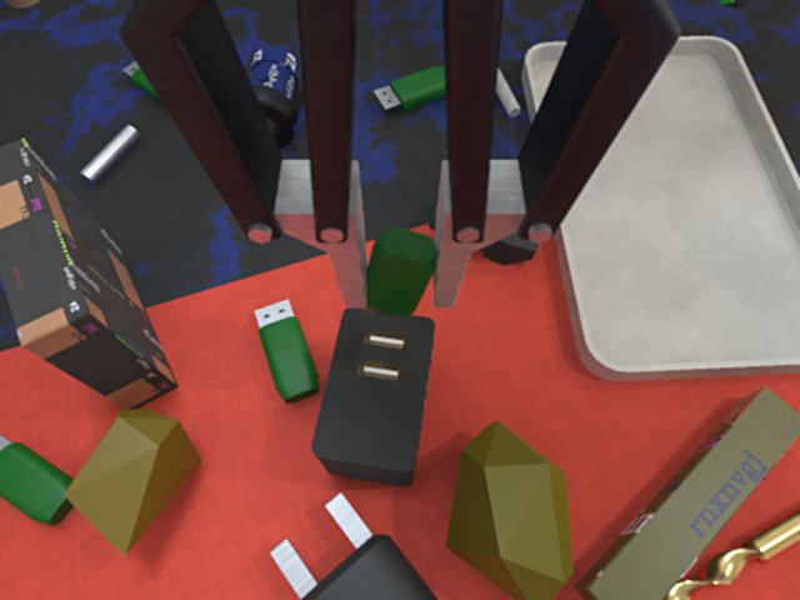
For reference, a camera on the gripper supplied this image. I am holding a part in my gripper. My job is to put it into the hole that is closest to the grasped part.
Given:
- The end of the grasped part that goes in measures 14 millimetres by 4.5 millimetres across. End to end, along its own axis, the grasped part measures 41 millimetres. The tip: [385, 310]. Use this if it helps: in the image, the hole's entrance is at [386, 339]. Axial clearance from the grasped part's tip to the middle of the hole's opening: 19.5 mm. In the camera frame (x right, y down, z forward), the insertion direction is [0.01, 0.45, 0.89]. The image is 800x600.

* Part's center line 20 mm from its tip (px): [395, 281]
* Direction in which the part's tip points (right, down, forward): [-0.16, 0.41, 0.90]
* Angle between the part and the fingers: 11°
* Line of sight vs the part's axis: 25°
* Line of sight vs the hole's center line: 23°
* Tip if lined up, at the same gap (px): [384, 314]
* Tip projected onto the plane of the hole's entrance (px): [387, 335]
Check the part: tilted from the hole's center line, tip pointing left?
Yes
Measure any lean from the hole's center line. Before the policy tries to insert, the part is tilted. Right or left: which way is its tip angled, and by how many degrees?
Left, 10 degrees
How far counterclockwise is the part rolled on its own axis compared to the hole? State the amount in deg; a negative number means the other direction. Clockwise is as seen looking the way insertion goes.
-2
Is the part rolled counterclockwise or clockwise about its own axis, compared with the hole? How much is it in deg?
2° clockwise
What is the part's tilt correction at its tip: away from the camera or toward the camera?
The tip needs 3° toward the camera.
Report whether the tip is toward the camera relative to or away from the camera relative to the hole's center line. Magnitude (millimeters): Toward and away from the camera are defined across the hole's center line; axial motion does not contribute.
1.6 mm away
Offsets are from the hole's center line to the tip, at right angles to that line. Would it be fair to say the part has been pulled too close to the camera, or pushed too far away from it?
pushed
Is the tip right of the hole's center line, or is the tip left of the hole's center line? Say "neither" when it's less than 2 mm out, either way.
neither
